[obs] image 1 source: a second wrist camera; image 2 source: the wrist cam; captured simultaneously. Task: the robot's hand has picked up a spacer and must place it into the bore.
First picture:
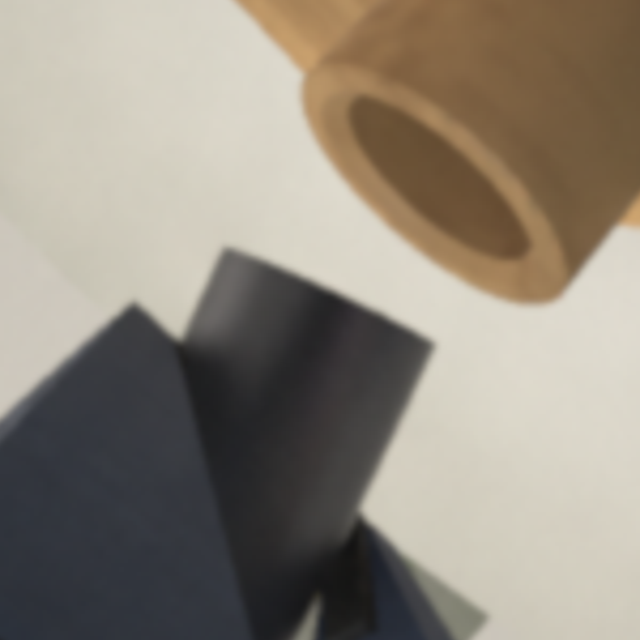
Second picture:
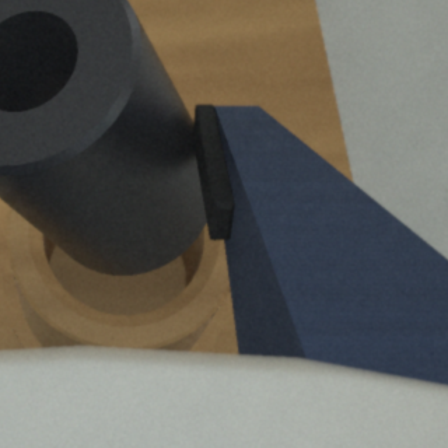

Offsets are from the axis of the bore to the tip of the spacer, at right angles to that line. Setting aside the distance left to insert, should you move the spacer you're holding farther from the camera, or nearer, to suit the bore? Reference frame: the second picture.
Nearer
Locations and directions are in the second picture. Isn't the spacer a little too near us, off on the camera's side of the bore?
No
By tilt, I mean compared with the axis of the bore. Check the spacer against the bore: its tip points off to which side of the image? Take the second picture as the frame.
Right
